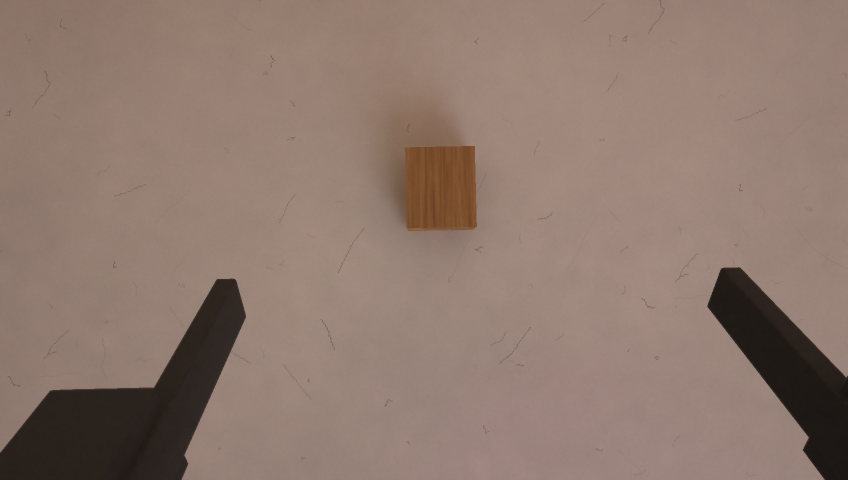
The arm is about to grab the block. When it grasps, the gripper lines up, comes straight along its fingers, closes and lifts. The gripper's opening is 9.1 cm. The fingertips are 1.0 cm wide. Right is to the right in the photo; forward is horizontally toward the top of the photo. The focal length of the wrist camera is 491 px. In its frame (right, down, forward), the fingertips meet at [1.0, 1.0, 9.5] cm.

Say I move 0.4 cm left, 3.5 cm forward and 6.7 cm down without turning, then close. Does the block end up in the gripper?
Yes.

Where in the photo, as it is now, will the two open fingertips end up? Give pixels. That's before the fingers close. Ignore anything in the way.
[306, 177] and [578, 171]

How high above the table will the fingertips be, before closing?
1.0 cm

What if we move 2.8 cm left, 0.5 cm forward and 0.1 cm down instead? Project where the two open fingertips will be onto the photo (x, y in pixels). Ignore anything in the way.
[103, 271] and [566, 260]
